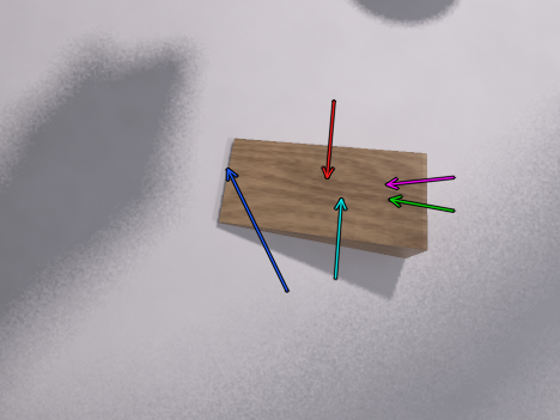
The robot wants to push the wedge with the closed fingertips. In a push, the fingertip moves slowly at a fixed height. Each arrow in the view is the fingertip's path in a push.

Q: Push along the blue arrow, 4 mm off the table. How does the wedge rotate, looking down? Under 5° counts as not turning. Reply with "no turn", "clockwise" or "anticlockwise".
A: clockwise
